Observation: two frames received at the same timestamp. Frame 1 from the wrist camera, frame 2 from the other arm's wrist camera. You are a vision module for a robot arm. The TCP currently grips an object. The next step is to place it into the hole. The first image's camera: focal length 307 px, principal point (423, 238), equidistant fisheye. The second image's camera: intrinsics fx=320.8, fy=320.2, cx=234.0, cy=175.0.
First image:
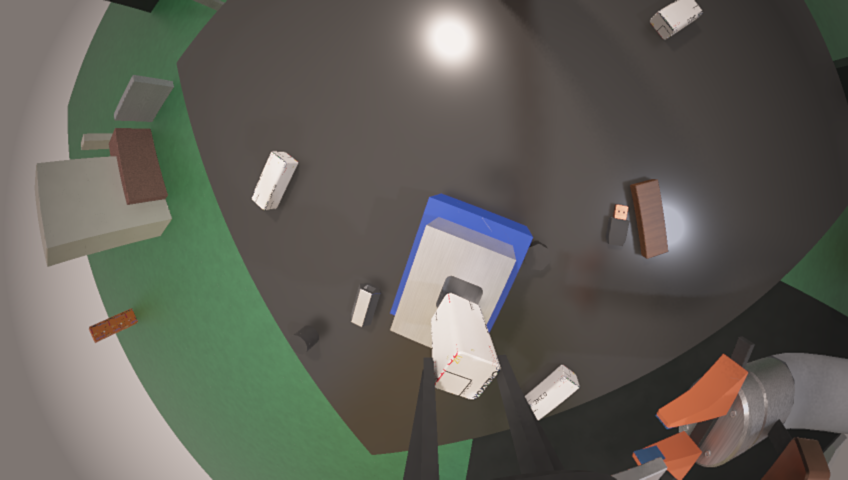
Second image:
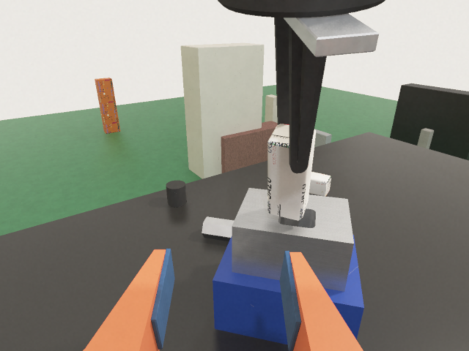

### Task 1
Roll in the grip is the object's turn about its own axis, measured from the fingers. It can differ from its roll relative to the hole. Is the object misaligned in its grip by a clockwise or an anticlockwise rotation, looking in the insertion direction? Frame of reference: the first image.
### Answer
Clockwise
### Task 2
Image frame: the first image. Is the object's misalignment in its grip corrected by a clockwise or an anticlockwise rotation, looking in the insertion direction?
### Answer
Anticlockwise
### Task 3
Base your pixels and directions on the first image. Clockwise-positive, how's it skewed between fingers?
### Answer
+27°
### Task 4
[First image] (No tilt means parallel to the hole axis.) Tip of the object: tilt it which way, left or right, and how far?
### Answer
14° to the right
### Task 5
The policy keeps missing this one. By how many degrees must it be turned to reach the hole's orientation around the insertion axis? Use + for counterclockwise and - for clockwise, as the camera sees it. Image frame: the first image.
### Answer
8°
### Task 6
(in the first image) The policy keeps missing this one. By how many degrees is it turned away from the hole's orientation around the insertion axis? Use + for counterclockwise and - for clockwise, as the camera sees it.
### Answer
-8°
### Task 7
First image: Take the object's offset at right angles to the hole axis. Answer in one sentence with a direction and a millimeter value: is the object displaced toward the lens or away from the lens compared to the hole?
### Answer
It is displaced 7.3 mm away from the lens.
